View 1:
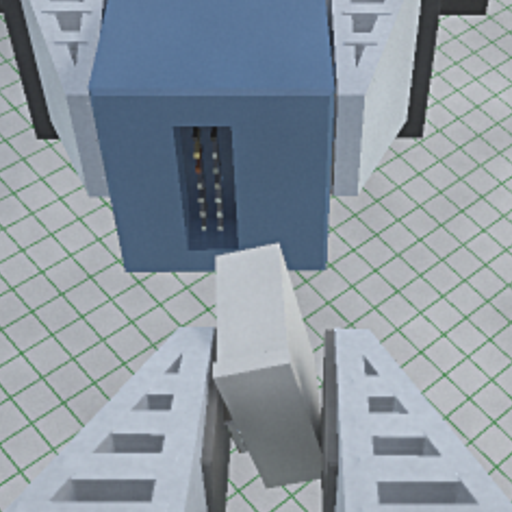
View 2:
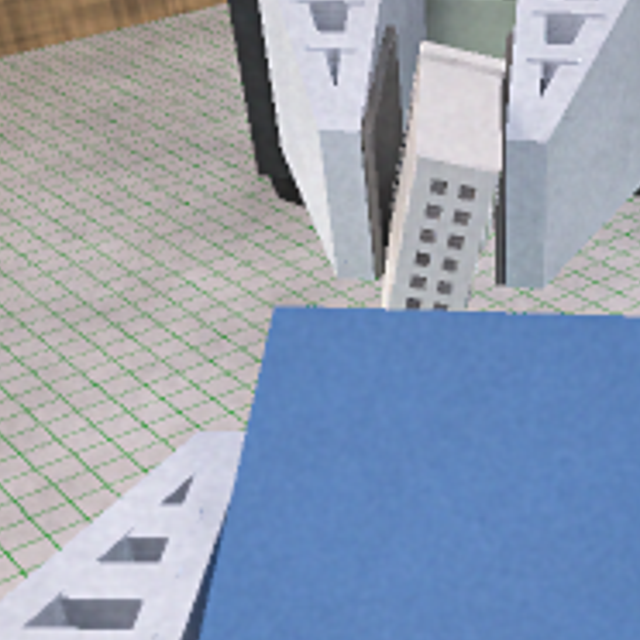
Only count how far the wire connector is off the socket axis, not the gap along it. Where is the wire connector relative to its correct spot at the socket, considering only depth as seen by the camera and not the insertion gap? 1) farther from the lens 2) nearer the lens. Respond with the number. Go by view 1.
2
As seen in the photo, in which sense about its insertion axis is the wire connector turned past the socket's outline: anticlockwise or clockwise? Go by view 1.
anticlockwise
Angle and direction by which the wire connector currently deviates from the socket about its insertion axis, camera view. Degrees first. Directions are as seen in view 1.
13.0° counterclockwise
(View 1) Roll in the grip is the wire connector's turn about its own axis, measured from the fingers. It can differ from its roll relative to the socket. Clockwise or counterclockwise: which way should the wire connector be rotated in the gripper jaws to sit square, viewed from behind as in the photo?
Clockwise
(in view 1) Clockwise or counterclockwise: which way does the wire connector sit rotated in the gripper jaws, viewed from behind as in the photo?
Counterclockwise
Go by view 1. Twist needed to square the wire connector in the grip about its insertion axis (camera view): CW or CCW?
CW
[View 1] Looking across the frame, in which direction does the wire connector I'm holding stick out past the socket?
To the right.
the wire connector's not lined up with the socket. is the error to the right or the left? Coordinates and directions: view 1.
to the right
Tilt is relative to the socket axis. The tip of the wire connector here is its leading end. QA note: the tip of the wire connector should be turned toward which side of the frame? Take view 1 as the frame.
Right
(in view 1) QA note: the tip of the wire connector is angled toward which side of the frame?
Left
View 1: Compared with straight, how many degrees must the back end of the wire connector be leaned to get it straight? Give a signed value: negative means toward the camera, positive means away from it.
-1.9°
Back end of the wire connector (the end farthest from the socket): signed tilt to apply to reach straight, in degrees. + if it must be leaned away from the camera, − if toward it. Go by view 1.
-1.9°
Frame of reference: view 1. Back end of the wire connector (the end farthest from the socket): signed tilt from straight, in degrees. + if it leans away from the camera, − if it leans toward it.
1.9°
